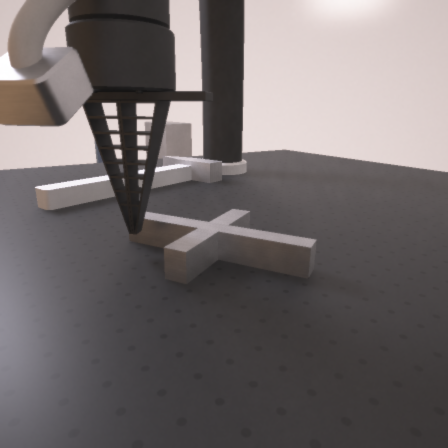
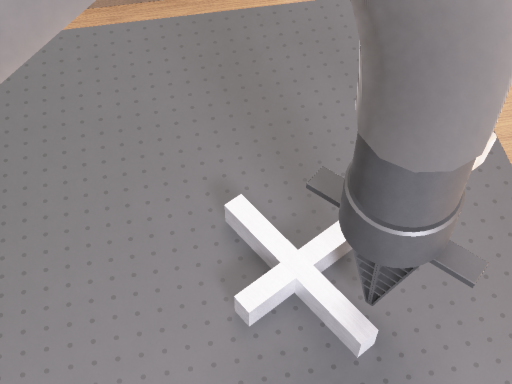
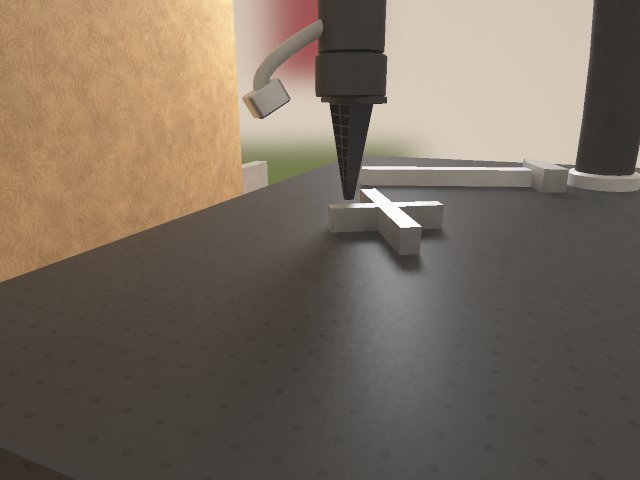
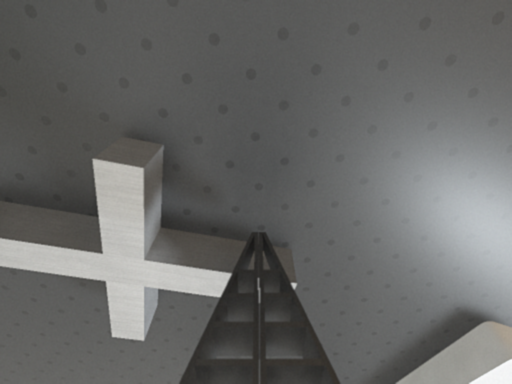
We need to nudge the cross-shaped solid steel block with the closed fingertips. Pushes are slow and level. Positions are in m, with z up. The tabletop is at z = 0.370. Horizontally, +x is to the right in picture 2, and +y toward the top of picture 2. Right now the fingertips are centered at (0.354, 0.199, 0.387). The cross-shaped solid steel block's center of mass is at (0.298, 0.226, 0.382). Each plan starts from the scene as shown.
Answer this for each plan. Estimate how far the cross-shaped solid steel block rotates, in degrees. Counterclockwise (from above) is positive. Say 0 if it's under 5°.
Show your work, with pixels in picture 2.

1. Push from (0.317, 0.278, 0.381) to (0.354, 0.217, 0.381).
Center of mass: (296, 271)
Path: (317, 216) to (369, 282)
Looking along the push, its line passes 0.044 m left of the center of mass.
Pushing on the left turns it clockwise.
Answer: -42

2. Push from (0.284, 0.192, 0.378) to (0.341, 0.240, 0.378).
Center of mass: (296, 271)
Path: (279, 312) to (350, 258)
Looking along the push, its line passes 0.018 m right of the center of mass.
Pushing on the right turns it counterclockwise.
Answer: 36
